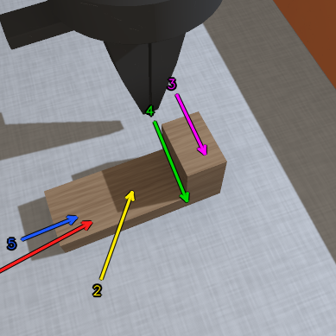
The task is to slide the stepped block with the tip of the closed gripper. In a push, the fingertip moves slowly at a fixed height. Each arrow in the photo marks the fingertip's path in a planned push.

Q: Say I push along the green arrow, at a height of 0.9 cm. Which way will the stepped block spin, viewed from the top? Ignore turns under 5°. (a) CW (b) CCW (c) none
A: a
